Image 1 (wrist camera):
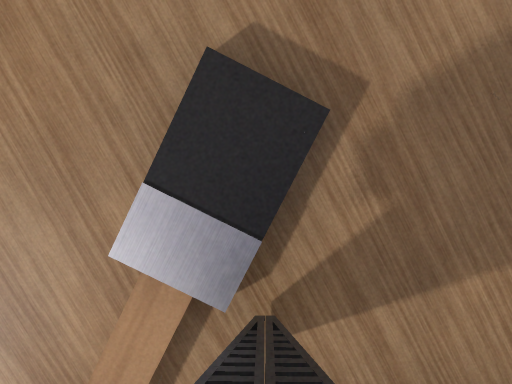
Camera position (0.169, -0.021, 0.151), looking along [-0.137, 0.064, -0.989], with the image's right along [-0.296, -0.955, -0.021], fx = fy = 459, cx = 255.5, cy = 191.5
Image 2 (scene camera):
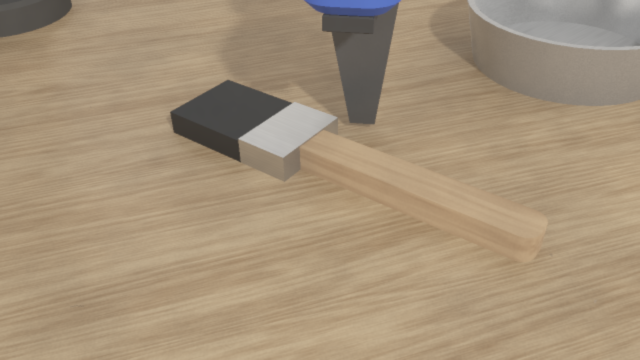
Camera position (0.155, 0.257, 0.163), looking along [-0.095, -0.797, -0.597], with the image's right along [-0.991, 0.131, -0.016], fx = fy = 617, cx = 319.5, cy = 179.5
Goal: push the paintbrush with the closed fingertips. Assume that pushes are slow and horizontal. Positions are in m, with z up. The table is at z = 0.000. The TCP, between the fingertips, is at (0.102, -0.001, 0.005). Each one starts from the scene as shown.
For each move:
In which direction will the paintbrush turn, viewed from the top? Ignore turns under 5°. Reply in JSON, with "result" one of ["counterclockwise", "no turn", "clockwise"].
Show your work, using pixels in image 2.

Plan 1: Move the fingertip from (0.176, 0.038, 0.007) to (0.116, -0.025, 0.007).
Center of mass: (315, 150)
Path: (208, 176) to (327, 95)
Looking along the push, its line passes 0.025 m left of the center of mass.
Pushing on the left turns it clockwise.
Answer: {"result": "clockwise"}

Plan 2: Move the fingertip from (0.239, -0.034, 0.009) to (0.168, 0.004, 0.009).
Center of mass: (315, 150)
Path: (86, 101) to (227, 129)
Looking along the push, its line passes 0.001 m right of the center of mass.
That leaves almost no lever to turn it.
Answer: {"result": "no turn"}

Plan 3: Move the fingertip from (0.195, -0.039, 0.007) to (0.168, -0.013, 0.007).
Center of mass: (315, 150)
Path: (175, 92) to (228, 113)
The line of the push goes through the center of mass.
That leaves almost no lever to turn it.
Answer: {"result": "no turn"}

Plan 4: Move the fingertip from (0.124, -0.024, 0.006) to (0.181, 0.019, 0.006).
Center of mass: (315, 150)
Path: (312, 98) to (200, 154)
Looking along the push, its line passes 0.036 m right of the center of mass.
Pushing on the right turns it counterclockwise.
Answer: {"result": "counterclockwise"}

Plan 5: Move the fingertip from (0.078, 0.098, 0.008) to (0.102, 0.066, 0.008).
Center of mass: (315, 150)
Path: (477, 245) to (393, 197)
Looking along the push, its line passes 0.004 m left of the center of mass.
That leaves almost no lever to turn it.
Answer: {"result": "no turn"}
